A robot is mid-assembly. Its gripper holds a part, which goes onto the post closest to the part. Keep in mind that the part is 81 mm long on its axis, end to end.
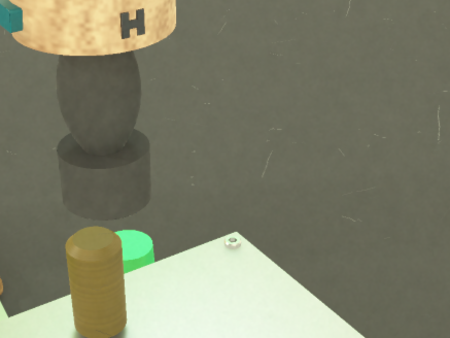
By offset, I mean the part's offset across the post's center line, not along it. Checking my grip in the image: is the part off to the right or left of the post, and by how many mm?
Right, 4.4 mm
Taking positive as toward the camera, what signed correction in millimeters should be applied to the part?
-6.5 mm
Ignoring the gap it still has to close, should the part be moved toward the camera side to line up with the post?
No
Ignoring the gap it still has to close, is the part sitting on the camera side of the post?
Yes
